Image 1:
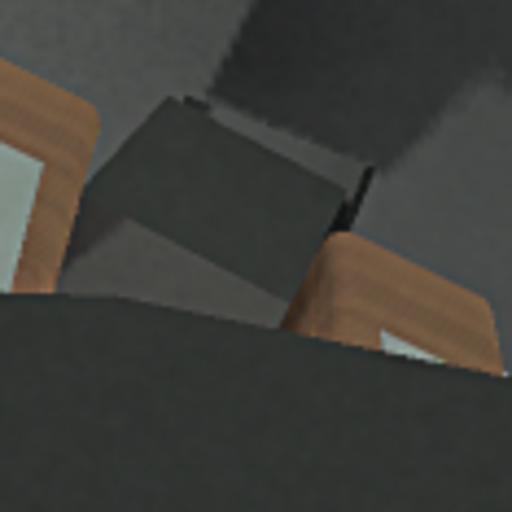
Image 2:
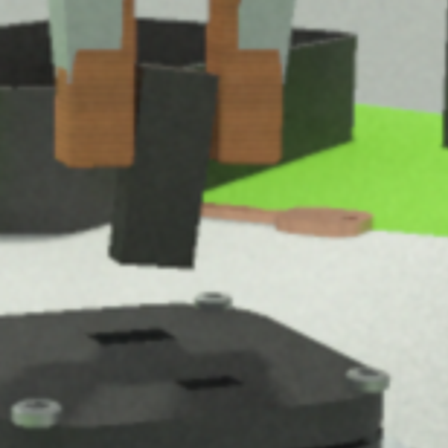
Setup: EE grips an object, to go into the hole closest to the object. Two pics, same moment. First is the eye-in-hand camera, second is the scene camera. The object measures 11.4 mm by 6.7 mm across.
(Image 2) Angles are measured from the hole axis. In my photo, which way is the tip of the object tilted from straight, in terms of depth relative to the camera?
Toward the camera
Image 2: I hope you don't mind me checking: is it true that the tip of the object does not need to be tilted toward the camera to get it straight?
Yes
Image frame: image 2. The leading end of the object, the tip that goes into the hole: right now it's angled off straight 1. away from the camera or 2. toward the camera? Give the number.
2
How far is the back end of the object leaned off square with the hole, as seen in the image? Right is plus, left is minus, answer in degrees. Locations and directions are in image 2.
6.2°
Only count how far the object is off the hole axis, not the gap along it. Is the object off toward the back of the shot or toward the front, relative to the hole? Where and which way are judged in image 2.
Toward the front
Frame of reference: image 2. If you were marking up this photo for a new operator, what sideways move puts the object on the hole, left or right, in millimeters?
Left, 3 mm
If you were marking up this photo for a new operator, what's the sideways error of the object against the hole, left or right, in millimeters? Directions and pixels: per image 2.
Right, 3 mm
